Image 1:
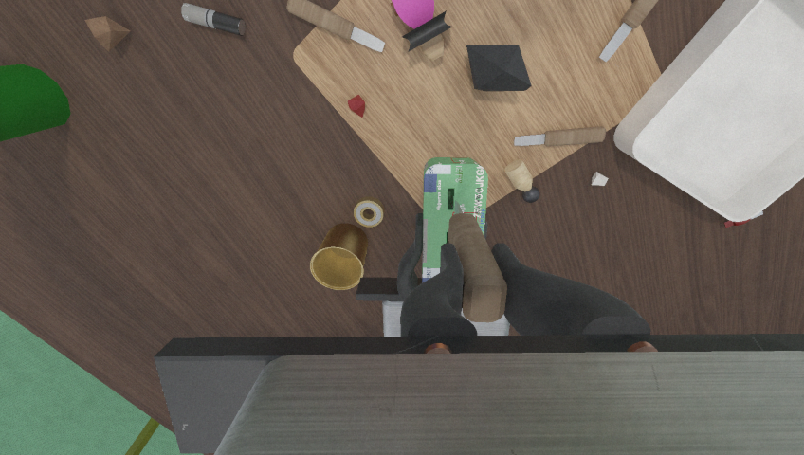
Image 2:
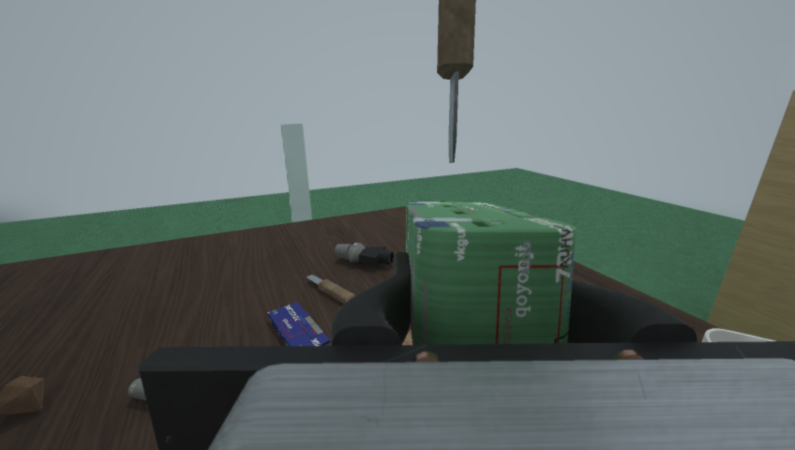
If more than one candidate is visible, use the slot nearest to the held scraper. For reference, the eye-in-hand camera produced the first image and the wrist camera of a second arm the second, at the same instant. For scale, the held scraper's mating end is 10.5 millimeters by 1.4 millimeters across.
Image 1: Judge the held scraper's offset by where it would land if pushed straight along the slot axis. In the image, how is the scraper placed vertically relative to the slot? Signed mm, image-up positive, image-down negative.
-1.0 mm

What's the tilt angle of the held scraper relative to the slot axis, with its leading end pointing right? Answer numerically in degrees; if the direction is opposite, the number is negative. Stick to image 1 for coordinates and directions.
0

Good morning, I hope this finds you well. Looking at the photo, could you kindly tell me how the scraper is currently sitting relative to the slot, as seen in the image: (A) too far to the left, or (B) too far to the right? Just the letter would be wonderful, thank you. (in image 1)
B

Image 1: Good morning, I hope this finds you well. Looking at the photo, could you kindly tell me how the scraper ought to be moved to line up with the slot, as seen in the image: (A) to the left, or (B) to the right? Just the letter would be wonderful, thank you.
A

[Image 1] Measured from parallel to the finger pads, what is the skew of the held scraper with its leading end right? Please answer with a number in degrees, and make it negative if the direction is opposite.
2

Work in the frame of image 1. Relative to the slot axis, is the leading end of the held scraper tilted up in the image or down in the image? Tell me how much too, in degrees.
up, 2°
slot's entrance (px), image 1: (450,199)
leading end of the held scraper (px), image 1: (455,208)
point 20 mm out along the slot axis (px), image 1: (454,208)
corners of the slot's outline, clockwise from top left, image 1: (448,188), (454,188), (453,210), (447,210)
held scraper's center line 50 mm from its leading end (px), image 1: (467,246)
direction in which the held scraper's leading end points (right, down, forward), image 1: [0.03, -0.34, 0.94]
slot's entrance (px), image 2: (447,205)
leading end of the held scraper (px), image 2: (451,162)
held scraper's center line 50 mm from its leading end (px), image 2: (456,16)
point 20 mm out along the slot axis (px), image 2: (448,152)
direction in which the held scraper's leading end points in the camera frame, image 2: [-0.01, 0.99, 0.17]
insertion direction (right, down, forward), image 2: [-0.01, 0.99, 0.14]
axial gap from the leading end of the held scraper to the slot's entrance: 0.0160 m
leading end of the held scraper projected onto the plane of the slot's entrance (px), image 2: (450,205)
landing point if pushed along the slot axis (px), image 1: (452,201)

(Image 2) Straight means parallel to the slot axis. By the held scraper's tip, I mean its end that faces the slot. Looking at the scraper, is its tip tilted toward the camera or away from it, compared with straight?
away

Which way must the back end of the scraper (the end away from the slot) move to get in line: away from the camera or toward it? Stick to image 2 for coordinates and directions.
Away from the camera
